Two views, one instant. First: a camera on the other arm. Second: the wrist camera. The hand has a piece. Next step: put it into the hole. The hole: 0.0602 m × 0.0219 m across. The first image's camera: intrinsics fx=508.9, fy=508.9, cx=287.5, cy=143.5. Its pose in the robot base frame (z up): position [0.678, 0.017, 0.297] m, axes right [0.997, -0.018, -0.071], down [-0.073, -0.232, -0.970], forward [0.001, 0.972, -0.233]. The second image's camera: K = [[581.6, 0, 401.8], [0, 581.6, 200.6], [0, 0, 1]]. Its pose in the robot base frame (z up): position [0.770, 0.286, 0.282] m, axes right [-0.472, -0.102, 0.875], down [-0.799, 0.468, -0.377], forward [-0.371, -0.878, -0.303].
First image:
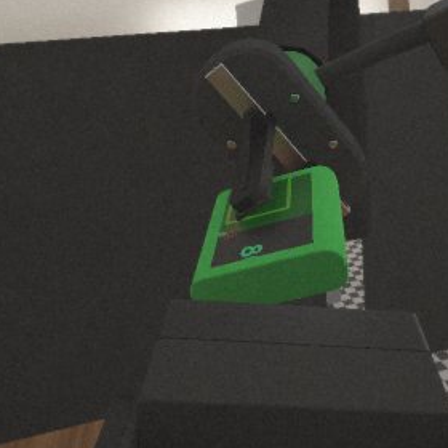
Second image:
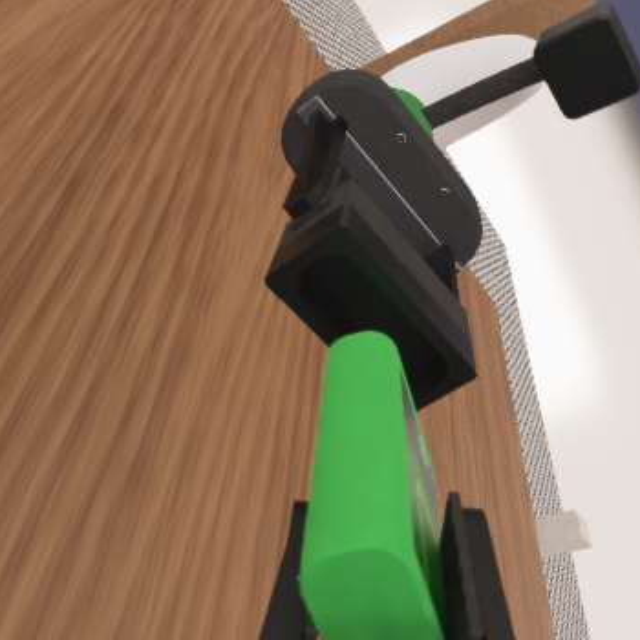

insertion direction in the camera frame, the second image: [0.00, -0.42, 0.91]

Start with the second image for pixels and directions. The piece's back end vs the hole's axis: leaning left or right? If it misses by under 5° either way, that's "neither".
neither

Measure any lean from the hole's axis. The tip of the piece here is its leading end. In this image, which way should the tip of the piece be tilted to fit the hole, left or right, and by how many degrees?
Right, 3 degrees
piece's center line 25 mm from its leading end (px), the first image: (272, 241)
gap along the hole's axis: 31.7 mm
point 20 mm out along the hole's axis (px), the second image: (371, 374)
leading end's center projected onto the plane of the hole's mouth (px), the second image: (386, 344)

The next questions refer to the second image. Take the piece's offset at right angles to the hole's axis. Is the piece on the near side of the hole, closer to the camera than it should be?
No

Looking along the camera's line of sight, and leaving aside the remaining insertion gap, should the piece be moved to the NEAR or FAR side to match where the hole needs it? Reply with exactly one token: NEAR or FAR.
NEAR
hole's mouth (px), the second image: (375, 330)
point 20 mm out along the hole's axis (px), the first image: (287, 306)

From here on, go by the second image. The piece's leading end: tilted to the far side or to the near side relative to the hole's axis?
far side

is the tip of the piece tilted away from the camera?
yes
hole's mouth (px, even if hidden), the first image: (289, 350)
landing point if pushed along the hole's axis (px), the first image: (267, 351)

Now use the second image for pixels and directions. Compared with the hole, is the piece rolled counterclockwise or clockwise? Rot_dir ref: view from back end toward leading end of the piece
clockwise

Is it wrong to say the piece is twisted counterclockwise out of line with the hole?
Yes
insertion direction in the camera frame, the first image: [0.03, 0.34, -0.94]
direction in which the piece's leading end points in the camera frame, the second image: [-0.05, -0.33, 0.94]

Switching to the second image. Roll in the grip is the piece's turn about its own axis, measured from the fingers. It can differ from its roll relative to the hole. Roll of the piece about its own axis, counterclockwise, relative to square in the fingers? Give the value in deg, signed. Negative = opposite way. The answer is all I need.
21
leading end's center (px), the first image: (268, 285)
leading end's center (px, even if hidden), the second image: (383, 421)
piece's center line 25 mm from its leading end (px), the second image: (385, 497)
